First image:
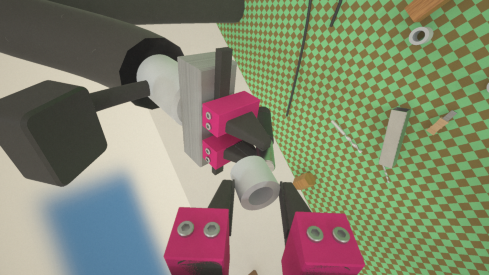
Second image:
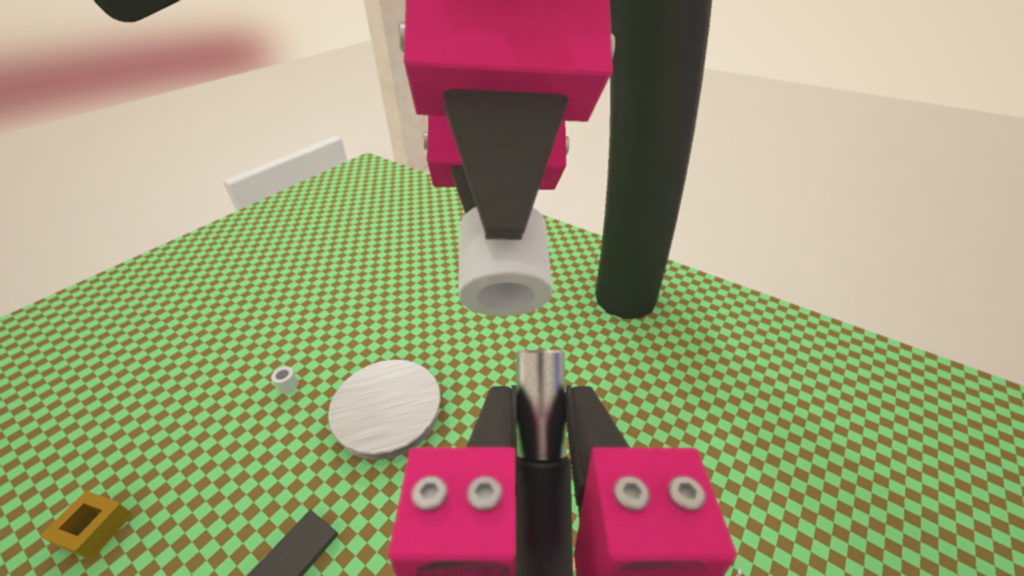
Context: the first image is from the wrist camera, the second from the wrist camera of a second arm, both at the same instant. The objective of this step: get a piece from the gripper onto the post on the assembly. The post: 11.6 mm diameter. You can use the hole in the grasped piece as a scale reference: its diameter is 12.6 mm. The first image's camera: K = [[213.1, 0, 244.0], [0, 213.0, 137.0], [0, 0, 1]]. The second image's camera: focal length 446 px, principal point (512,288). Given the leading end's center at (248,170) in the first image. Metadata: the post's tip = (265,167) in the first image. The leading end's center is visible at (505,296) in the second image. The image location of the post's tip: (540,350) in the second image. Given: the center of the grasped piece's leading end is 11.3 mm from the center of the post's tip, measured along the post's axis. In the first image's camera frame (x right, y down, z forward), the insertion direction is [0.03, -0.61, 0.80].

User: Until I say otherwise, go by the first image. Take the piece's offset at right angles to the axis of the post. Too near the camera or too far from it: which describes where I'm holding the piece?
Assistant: Too near the camera.
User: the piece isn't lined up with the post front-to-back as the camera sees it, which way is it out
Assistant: forward, toward the camera
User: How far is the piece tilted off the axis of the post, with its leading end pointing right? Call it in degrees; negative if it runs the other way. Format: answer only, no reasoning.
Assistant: -20
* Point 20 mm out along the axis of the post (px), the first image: (267,194)
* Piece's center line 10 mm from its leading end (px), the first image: (255,183)
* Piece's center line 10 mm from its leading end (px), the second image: (504,257)
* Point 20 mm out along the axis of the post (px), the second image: (539,267)
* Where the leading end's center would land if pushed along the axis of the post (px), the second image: (505,349)
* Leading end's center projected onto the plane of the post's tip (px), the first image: (248,155)
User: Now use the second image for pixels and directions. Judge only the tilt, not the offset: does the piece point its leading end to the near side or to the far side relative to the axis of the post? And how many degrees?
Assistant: 20 degrees to the near side
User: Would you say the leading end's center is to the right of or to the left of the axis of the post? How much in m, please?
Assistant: 0.0078 m left
